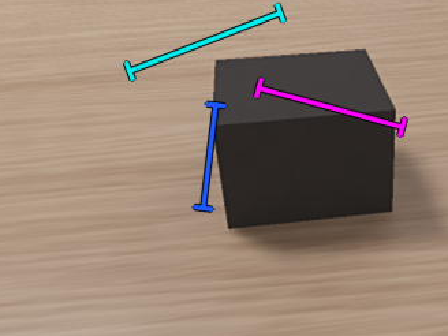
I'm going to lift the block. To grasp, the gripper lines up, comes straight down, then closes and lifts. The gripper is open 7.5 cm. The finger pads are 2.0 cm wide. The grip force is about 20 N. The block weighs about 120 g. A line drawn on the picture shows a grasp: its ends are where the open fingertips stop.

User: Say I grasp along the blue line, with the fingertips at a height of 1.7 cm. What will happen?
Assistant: It's held firmly, and lifts cleanly.
